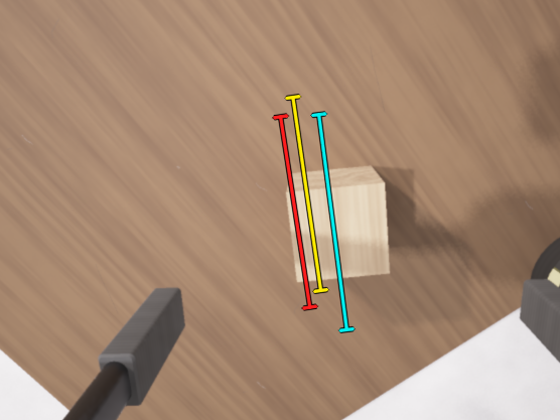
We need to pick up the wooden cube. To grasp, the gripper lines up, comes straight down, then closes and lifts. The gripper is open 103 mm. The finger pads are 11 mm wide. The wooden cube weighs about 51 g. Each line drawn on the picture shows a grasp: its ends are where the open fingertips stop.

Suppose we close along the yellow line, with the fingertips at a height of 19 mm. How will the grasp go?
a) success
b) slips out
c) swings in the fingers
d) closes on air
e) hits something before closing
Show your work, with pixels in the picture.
Open fingertips: (292, 97) and (320, 290)
Way in: clear.
The fingers overlap it by 25 mm from their tips.
Width at the pads: 44 mm
Once gripped, the pads press on it head-on.
Weight: about 51 g
Center of mass: (336, 219), 14 mm horizontally from the middle of where it's gripped
The pads can hold that.
Answer: a
